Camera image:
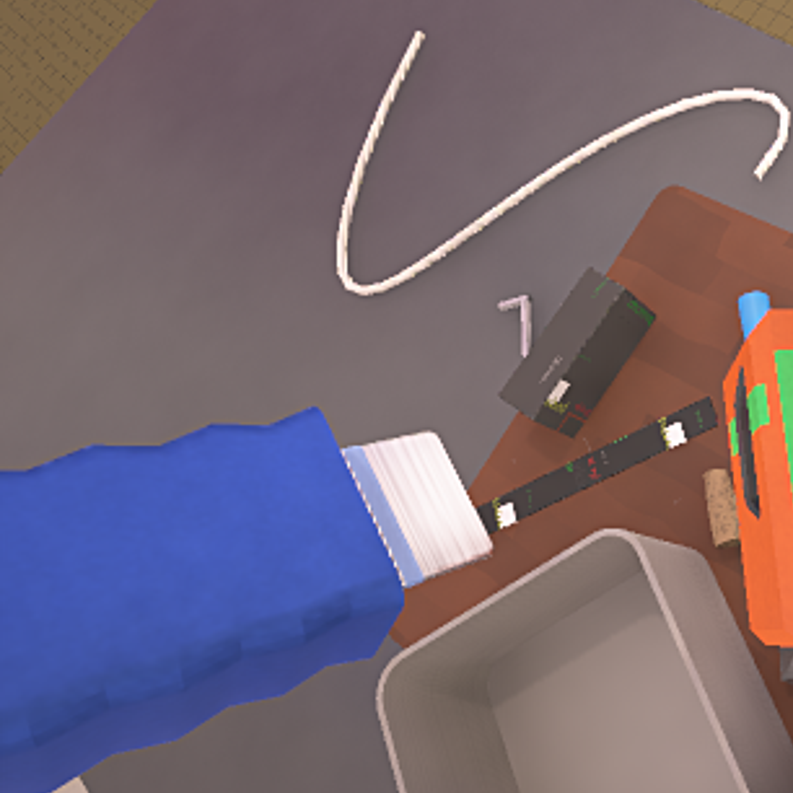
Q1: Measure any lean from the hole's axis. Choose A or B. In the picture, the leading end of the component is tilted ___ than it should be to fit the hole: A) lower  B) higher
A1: B
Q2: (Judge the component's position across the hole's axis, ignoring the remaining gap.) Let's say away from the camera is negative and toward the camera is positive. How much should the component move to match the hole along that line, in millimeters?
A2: +10.3 mm
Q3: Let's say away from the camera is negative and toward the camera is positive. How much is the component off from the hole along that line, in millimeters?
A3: -10.3 mm
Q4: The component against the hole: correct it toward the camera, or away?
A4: toward the camera
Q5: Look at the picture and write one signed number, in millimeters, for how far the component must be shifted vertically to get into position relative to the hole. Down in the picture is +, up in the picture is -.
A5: -3.9 mm
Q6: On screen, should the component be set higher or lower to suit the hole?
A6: higher
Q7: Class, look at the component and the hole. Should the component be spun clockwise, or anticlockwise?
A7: clockwise
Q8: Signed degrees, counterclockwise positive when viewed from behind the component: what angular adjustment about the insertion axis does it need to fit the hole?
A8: -13
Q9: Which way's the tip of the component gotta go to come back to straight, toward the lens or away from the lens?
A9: Toward
